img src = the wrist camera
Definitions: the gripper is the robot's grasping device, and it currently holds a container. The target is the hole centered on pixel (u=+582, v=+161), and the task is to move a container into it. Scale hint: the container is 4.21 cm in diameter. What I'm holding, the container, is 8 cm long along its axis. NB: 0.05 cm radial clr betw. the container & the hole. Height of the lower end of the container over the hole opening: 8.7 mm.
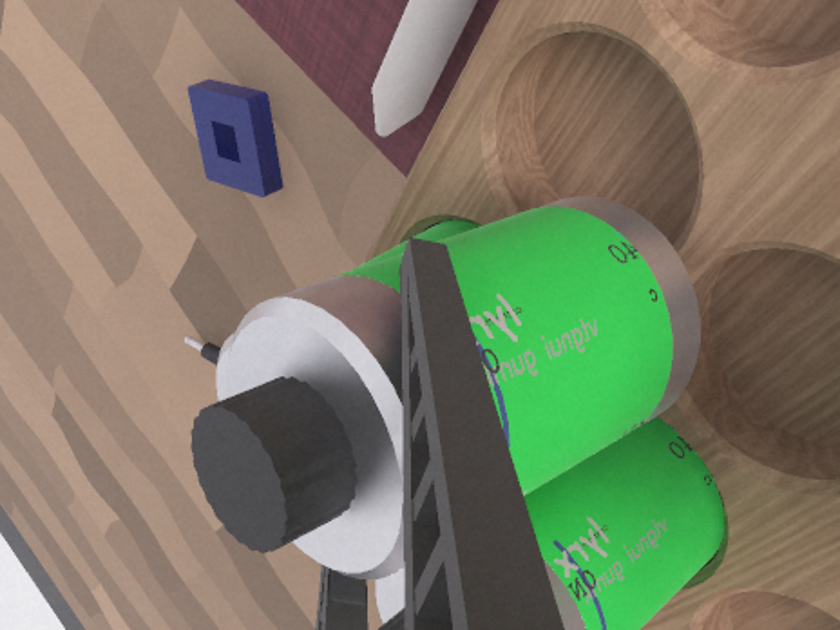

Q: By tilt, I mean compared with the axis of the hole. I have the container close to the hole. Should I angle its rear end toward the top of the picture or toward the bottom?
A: Bottom
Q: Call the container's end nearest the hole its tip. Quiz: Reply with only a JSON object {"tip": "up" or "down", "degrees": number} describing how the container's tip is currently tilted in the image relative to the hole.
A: {"tip": "down", "degrees": 7}
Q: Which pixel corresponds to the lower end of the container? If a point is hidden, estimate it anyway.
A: [600, 311]
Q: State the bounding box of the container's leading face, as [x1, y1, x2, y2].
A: [517, 205, 695, 411]
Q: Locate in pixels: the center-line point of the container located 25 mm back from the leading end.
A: [509, 354]
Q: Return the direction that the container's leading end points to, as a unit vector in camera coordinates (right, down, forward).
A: [0.73, -0.35, 0.58]
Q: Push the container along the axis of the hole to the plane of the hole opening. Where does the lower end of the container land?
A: [628, 292]
